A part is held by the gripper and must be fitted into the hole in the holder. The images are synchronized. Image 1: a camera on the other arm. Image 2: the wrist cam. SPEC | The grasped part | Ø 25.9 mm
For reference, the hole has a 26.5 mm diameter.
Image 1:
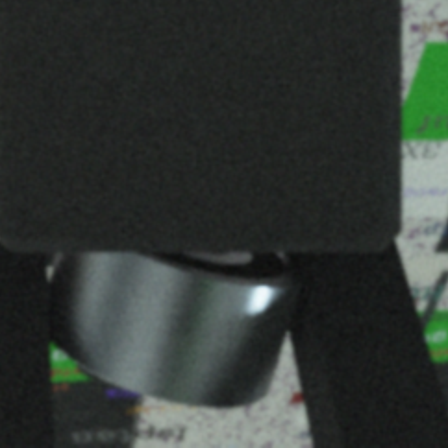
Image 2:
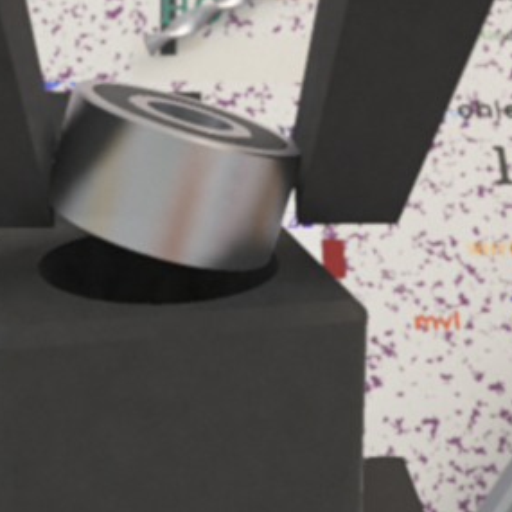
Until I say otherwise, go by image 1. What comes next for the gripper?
Tilt the part's rear end 17° right and 2° away from the camera, pivoting on its leading end. Shift the part 2.0 mm toward the camera. Then push it straight in.
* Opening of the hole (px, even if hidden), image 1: (191, 204)
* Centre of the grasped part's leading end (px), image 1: (188, 236)
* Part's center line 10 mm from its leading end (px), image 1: (160, 326)
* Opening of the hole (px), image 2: (158, 262)
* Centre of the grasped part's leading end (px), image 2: (158, 222)
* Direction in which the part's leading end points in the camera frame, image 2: [-0.28, 0.94, 0.20]
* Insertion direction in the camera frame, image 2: [0.01, 0.97, 0.23]
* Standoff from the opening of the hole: 4.0 mm
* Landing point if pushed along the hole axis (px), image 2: (158, 256)
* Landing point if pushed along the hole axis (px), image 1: (188, 199)
